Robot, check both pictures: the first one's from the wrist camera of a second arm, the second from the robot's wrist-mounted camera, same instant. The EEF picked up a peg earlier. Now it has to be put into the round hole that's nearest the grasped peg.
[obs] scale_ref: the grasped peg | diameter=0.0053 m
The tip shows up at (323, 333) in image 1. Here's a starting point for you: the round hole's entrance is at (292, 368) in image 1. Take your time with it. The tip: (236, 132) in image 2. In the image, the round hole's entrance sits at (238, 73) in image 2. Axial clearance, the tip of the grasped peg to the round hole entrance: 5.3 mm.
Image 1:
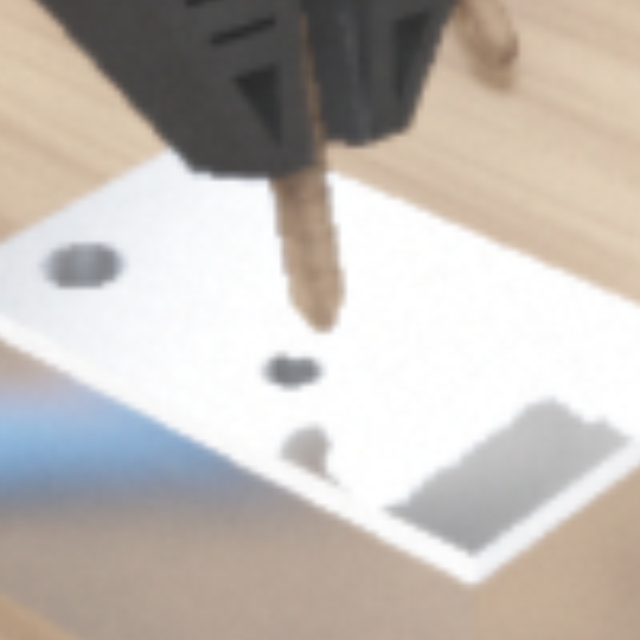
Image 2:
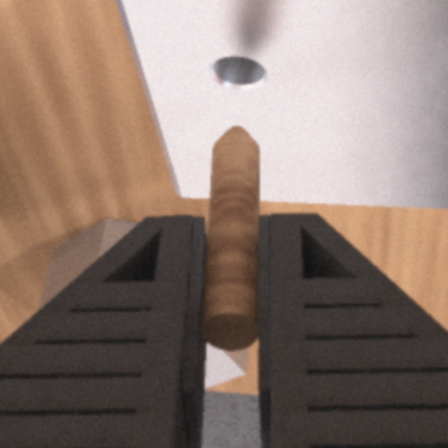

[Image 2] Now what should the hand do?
Tilt the peg's rear end 3.7° left and 18.1° farther from the camera, pivoting on its tip. Move the peg 0.7 mm left and 3.7 mm closer to the camera. Then slide it straight in.
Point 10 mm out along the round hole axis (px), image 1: (290, 272)
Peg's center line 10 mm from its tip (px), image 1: (306, 223)
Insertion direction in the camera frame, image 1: [0.03, 0.81, 0.58]
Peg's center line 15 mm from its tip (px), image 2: (233, 231)
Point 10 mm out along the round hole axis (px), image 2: (227, 151)
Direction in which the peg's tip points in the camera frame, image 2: [0.01, -0.55, 0.84]
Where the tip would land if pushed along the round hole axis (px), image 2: (242, 92)
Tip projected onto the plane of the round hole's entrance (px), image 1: (324, 384)

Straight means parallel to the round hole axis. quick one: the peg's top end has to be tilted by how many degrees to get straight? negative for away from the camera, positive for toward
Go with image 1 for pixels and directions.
+16.8°

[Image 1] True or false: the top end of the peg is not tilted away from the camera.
False

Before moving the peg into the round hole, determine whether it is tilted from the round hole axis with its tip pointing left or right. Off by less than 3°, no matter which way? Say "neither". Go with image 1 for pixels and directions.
Right
